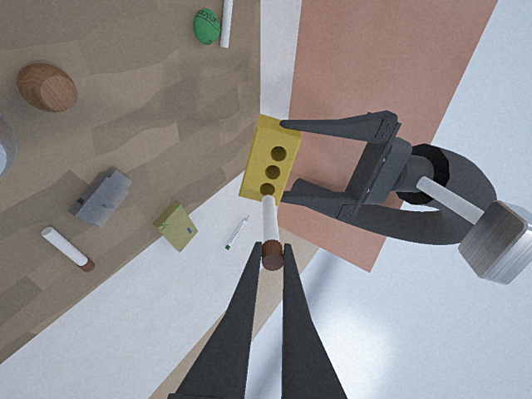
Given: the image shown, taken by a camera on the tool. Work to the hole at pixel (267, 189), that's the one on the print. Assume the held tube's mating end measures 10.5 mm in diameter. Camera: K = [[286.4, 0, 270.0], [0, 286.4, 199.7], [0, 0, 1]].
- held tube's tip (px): (268, 200)
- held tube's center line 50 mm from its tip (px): (271, 237)
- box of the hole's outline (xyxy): [259, 183, 274, 196]
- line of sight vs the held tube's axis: 29 degrees
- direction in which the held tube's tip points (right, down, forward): [-0.04, -0.48, 0.87]
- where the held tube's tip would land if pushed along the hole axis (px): (268, 199)
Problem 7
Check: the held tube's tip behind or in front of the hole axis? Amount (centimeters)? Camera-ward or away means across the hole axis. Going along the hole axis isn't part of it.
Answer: behind, 0.9 cm
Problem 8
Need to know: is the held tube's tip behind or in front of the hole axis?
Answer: behind
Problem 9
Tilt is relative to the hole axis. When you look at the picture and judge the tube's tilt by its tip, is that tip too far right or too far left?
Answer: The tip is too far left.
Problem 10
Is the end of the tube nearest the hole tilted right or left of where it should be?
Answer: left
